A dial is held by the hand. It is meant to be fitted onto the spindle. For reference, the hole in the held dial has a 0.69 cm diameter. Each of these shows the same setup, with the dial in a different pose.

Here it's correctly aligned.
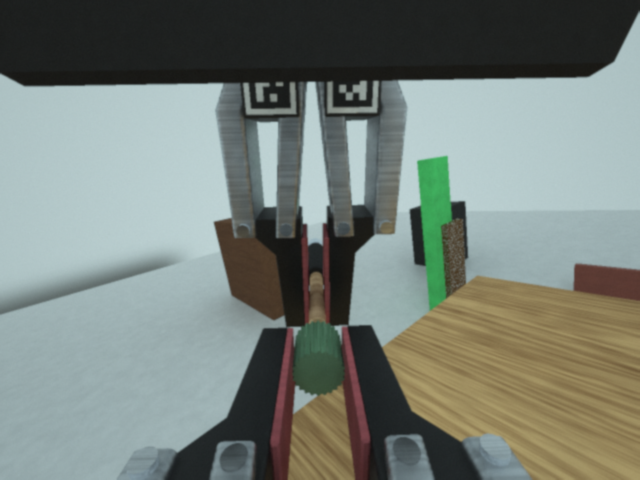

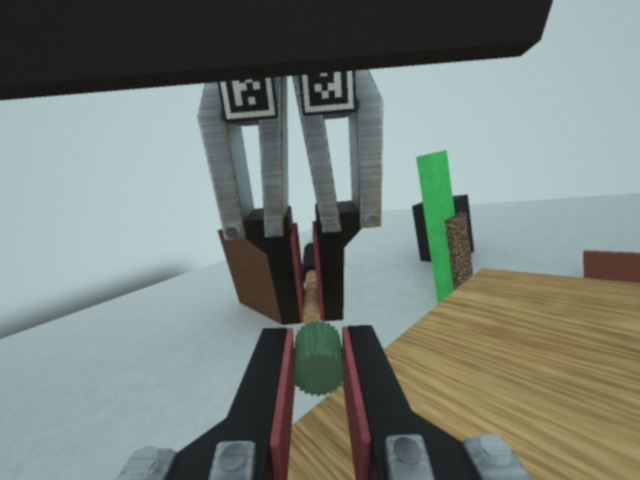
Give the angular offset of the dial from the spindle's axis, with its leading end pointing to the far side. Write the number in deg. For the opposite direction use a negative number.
-3.3
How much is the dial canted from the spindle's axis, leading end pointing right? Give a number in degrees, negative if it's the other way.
-0.4
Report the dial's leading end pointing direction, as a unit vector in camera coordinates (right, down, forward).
[-0.03, -0.31, 0.95]

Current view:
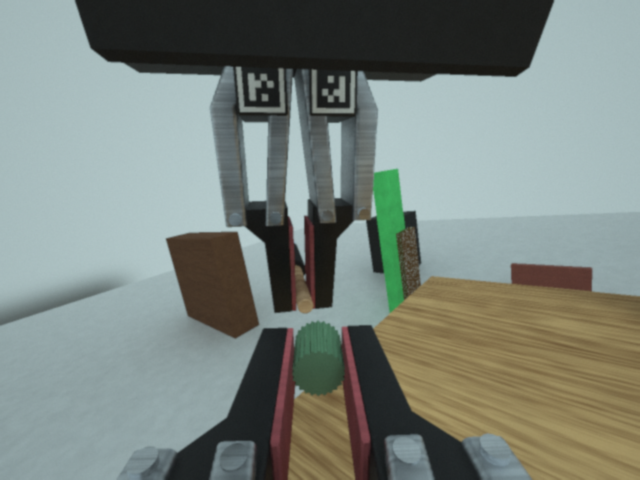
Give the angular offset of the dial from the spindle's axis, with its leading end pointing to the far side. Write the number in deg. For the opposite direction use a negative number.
-0.6
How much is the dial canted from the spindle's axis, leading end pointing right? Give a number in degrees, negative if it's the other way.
9.0
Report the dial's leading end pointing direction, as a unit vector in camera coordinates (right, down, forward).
[-0.02, -0.26, 0.96]

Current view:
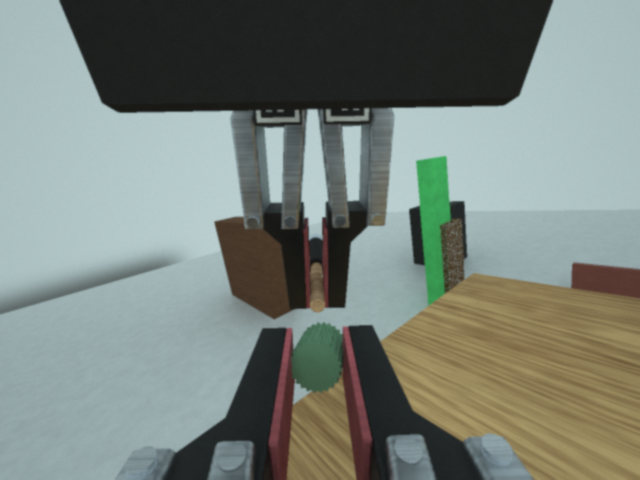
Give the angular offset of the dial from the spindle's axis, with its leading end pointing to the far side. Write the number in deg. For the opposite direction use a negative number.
12.8
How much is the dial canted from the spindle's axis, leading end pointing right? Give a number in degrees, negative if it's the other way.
10.1
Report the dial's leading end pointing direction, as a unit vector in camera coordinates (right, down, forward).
[0.16, -0.05, 0.99]

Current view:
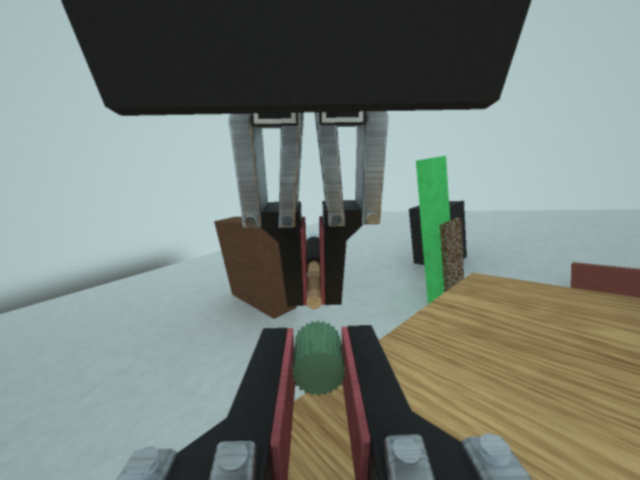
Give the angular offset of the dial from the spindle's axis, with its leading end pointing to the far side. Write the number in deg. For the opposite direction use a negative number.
0.0
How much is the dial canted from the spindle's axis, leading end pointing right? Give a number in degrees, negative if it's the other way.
-0.1
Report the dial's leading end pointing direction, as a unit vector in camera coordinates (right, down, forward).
[-0.02, -0.26, 0.96]

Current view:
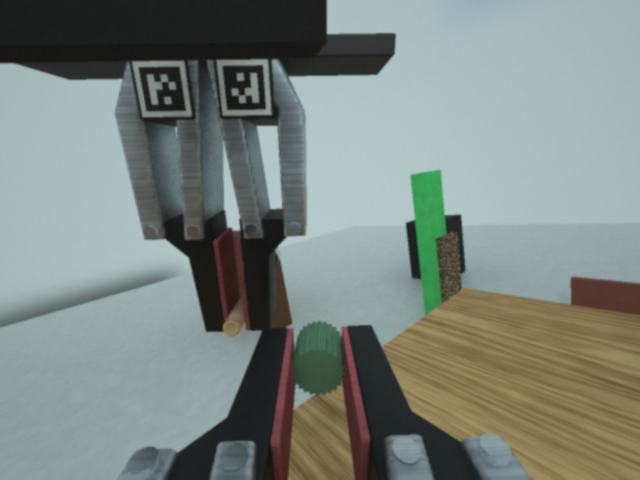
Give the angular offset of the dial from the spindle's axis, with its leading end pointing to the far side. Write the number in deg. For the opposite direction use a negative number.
-1.1
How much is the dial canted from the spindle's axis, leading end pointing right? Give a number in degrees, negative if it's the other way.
2.8
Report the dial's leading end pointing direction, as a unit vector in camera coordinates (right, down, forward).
[0.03, -0.22, 0.97]

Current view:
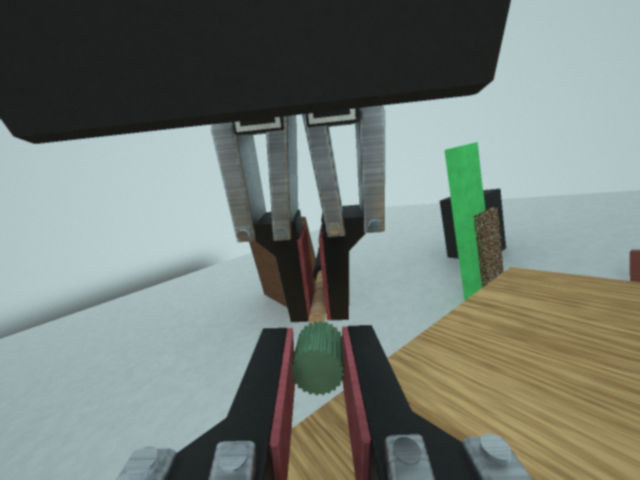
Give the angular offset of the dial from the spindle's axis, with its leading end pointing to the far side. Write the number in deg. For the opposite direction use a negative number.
2.5
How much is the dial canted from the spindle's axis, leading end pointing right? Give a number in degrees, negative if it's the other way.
0.4
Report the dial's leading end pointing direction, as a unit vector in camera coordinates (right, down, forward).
[0.07, -0.23, 0.97]

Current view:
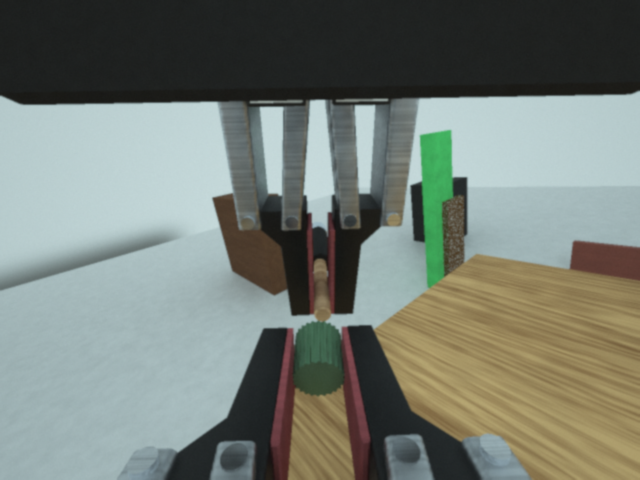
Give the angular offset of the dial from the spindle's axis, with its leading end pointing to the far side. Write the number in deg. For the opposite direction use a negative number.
-7.4
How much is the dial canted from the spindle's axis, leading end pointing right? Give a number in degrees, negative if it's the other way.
1.1
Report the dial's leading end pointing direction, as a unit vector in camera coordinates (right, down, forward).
[-0.01, -0.46, 0.89]
